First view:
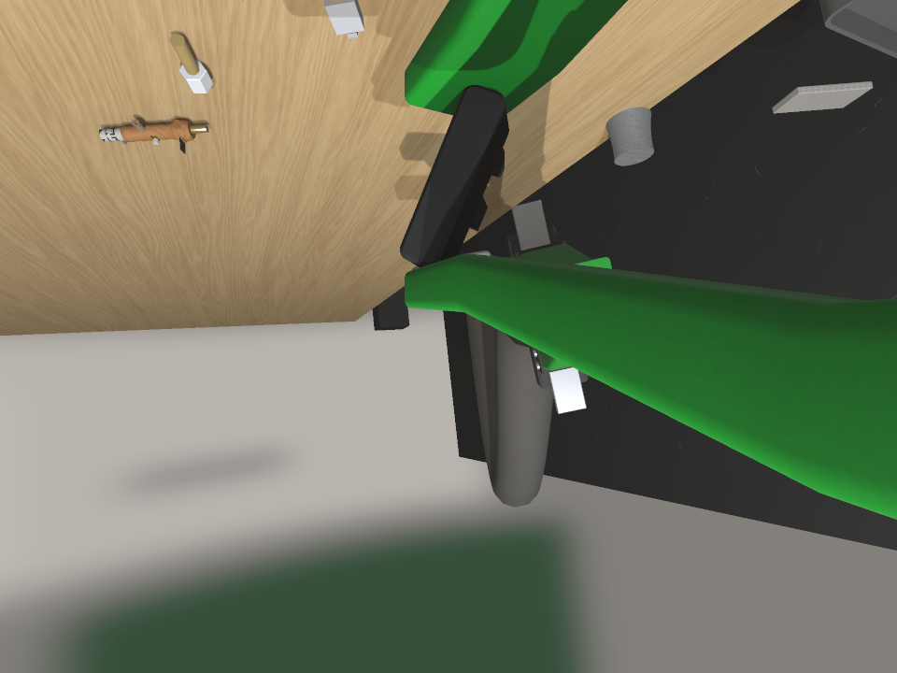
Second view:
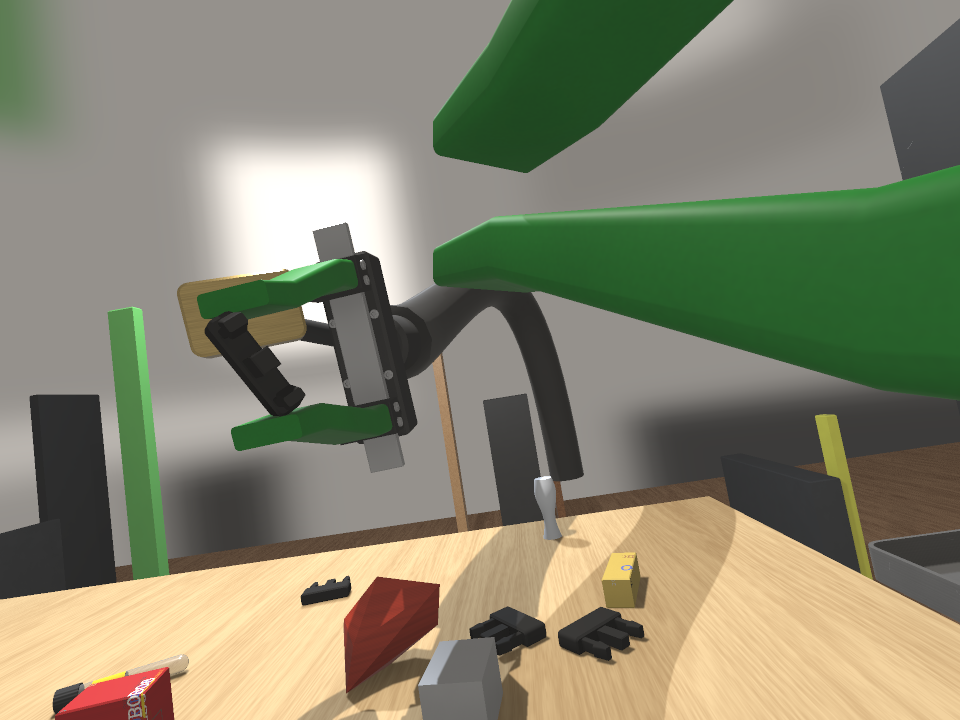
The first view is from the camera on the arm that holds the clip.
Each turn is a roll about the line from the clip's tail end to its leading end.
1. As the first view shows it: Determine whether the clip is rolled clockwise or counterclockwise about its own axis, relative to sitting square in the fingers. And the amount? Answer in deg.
clockwise, 23°
